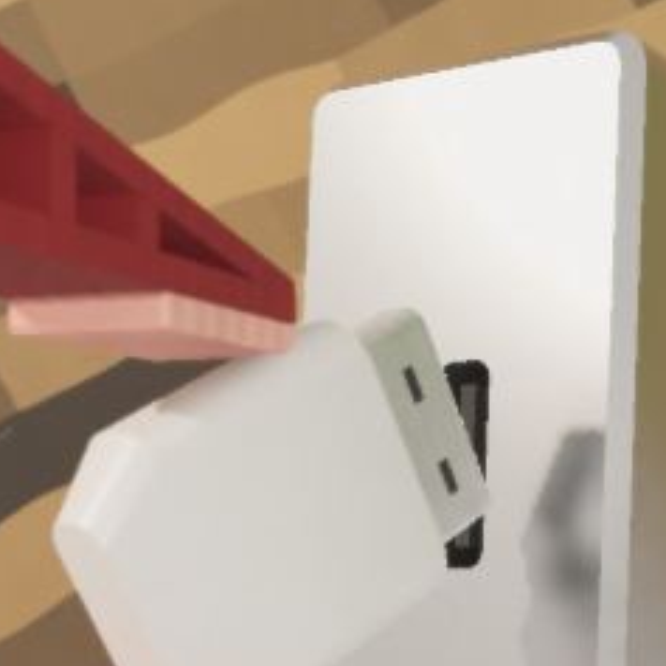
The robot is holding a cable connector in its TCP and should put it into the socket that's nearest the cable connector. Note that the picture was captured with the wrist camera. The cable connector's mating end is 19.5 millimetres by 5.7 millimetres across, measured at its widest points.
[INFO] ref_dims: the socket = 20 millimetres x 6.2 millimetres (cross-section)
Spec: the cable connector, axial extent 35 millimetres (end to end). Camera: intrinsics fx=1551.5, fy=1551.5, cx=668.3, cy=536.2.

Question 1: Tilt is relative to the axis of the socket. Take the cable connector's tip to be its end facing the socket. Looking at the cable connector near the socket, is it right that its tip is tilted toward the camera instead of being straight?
Yes
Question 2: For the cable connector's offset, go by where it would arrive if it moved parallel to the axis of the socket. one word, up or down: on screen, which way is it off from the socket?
up
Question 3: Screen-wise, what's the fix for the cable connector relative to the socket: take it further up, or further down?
Take it further down on the screen.
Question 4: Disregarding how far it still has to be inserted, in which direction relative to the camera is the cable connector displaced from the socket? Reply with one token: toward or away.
toward
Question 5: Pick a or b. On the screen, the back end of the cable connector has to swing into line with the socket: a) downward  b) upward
b
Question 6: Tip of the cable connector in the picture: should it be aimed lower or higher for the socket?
lower
